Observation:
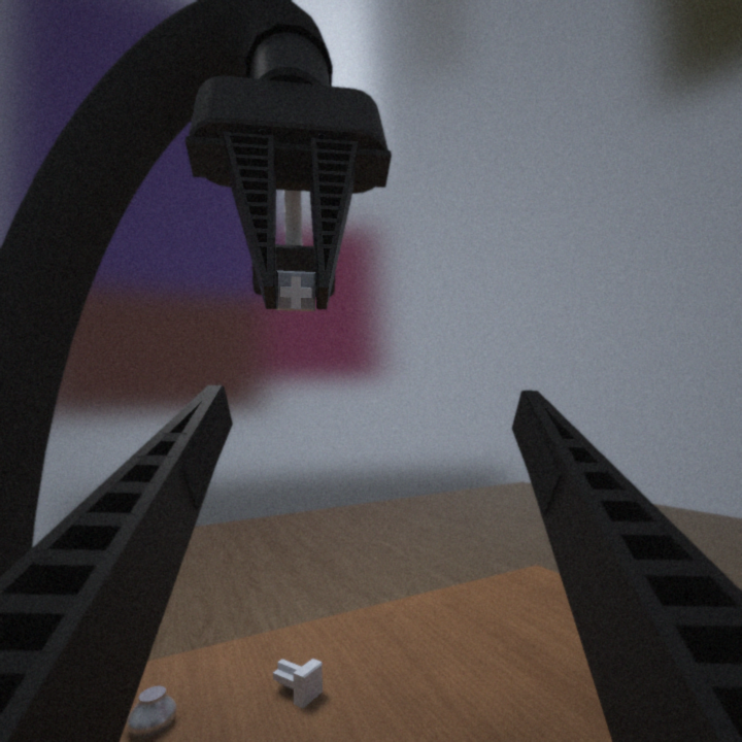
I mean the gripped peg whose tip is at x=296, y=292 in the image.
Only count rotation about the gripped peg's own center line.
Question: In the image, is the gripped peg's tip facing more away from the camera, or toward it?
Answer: Toward
